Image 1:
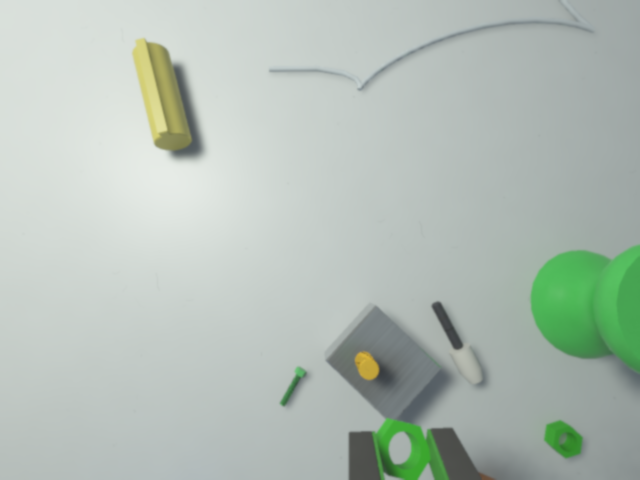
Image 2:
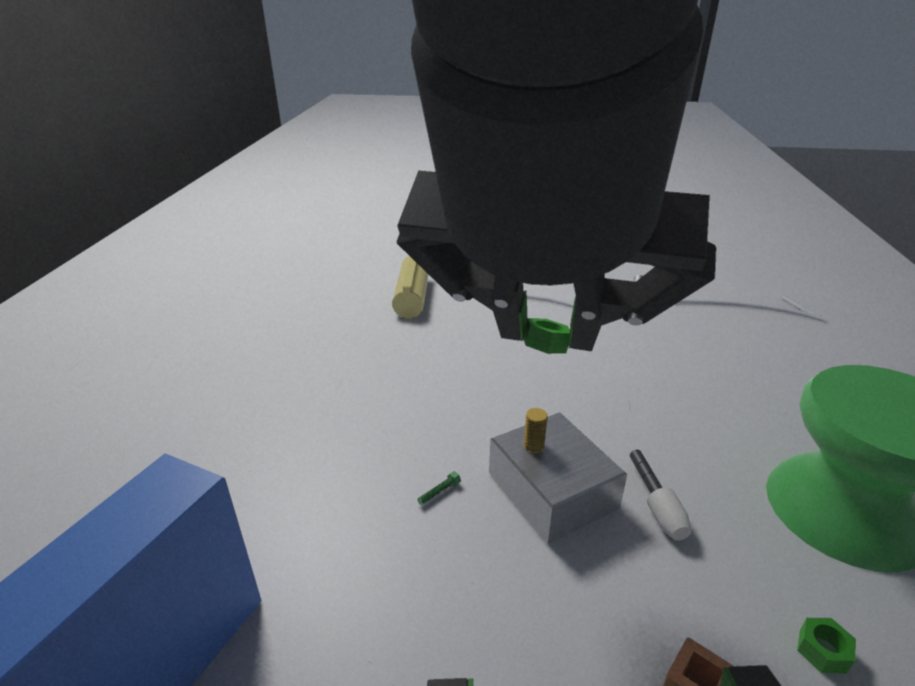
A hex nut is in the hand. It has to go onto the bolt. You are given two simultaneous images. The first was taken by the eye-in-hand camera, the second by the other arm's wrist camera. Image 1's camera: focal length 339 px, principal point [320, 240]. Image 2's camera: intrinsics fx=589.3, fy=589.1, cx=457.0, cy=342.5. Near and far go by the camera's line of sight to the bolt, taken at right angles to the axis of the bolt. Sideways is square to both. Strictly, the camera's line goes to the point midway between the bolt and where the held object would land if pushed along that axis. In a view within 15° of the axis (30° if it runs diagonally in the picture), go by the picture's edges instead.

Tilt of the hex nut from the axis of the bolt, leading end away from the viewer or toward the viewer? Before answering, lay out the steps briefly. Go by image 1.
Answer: Leading end at [396, 446]
10 mm back along its center line: [406, 451]
If it were straight, that would be at [403, 461]
The difference has a component of 6.4 px toward the viewer
At about 3.3 px/mm, that's 6.4 / 3.3 = 1.9 mm
Its rear end leans asin(1.9 / 10) = 11° that way, so its leading end points away from the viewer
=> away
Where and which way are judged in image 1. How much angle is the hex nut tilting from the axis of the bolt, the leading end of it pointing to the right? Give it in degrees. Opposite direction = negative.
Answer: -14
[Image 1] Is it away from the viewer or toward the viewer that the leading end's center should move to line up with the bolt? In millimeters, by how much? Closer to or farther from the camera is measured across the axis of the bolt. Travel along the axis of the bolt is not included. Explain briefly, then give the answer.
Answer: Image 1: leading end at [396, 446], bolt at [369, 369]
Image 2: leading end at [544, 346], bolt at [536, 414]
Let g be the gap along the axis, d the offset away from image 1's camera, and s the offset to the right in image 1
s ≈ -4.7 mm
In image 1 it looks 25.7 mm out along the axis: 0.28 g + 0.96 d + 0.04 s = 25.7
In image 2 it looks 26.2 mm out along the axis: 0.77 g - 0.59 d + 0.22 s = 26.2
Solving: g = 45.8 mm, d = 13.6 mm
=> 13.6 mm toward
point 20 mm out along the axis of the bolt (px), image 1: [376, 382]
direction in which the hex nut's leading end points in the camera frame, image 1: [-0.12, 0.39, 0.91]
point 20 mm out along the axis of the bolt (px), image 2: [540, 377]
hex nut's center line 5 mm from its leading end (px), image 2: [547, 333]
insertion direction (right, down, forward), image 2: [0.00, 0.84, 0.54]
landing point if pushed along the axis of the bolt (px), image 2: [535, 435]
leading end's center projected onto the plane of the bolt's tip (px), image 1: [374, 400]
